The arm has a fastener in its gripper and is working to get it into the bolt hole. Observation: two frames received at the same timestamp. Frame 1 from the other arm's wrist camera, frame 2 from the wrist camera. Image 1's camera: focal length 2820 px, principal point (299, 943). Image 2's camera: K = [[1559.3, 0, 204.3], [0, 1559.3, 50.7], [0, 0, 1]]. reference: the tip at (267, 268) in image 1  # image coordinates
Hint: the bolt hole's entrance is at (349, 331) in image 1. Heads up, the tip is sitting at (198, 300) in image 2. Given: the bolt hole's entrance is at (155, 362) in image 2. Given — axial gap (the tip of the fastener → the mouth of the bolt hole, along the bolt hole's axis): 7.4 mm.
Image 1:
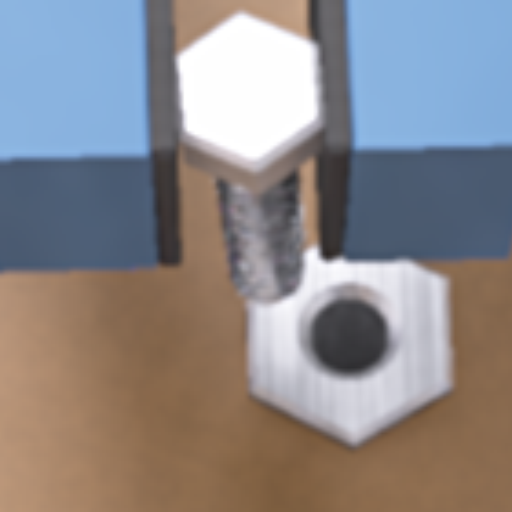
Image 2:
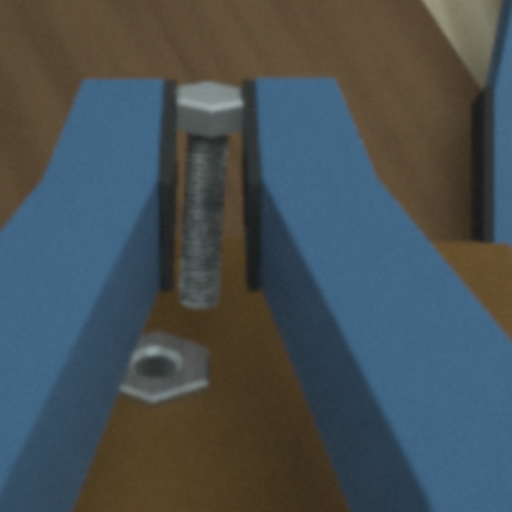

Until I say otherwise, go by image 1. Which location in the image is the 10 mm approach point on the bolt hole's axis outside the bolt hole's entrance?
(354, 250)
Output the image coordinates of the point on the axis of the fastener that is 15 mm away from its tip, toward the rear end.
(254, 148)
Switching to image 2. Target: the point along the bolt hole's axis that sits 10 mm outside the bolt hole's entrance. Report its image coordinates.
(155, 274)
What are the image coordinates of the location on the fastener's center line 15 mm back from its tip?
(206, 157)
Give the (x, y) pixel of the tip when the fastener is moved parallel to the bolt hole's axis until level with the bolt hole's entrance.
(198, 364)
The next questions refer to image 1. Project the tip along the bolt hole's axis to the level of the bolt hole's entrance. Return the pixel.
(268, 327)
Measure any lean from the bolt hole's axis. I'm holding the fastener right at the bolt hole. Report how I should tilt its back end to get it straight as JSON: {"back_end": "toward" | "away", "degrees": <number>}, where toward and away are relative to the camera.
{"back_end": "away", "degrees": 3.6}
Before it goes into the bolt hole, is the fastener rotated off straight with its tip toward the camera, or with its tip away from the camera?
It's rotated with its tip away from the camera.
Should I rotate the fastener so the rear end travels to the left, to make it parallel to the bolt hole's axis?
no
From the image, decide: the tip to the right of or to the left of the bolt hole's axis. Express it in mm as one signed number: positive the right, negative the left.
-4.3
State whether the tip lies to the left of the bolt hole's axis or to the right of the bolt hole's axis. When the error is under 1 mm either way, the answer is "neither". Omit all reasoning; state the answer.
left
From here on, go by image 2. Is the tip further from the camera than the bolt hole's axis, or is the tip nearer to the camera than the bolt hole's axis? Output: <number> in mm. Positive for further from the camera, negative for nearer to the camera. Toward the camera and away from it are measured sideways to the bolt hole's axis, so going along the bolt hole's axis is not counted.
-0.4
